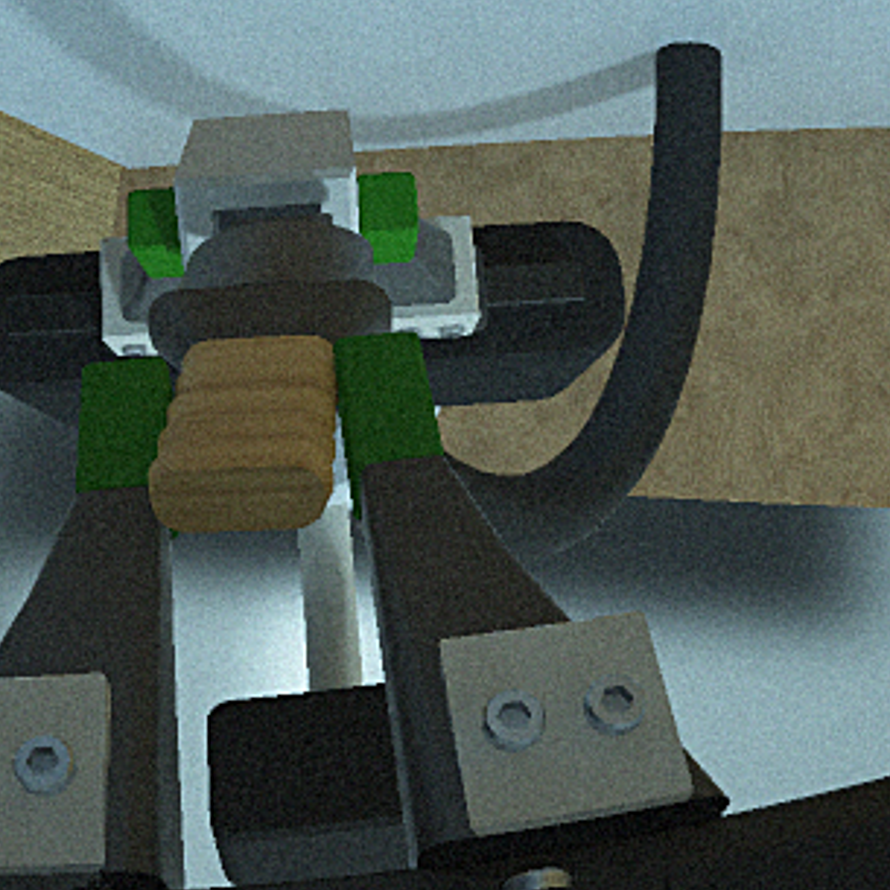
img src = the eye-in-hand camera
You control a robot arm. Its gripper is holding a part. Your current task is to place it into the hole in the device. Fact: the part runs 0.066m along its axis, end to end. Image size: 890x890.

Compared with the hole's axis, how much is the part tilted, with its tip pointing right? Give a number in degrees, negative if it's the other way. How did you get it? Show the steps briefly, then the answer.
Tip at x=285, y=234
50 mm back along its center line: x=253, y=411
If it were straight, that would be at x=275, y=410
The difference has a component of 22.7 px left
At about 9.91 px/mm, that's 22.7 / 9.91 = 2.3 mm
Its rear end leans asin(2.3 / 50) = 3° that way, so its tip points right
=> +3
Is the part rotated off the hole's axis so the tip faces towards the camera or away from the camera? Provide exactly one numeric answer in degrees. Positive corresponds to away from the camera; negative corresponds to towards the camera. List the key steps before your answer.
Tip at x=285, y=234
50 mm back along its center line: x=253, y=411
If it were straight, that would be at x=275, y=410
The difference has a component of 2.7 px away from the camera
At about 8.61 px/mm, that's 2.7 / 8.61 = 0.3 mm
Its rear end leans asin(0.3 / 50) = 0° that way
=> 0
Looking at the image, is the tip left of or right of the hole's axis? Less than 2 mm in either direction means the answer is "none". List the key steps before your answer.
Tip at x=285, y=234, hole at x=267, y=231
Gap along the axis ≈ 1.0 mm
Pushed straight in, it lands at x=285, y=231
Its miss has a component of 17.5 px right
Scale that way ≈ 7.1 px/mm
Offset = 17.5 / 7.1 = 2.5 mm
=> right
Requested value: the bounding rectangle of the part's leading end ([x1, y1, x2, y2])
[240, 213, 329, 255]
